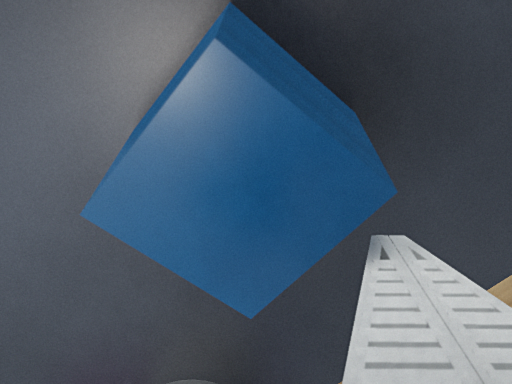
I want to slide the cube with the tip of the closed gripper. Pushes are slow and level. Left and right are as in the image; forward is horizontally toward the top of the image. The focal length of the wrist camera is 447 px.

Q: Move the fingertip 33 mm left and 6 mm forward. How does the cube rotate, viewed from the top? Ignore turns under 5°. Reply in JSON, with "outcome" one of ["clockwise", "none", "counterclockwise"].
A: {"outcome": "clockwise"}
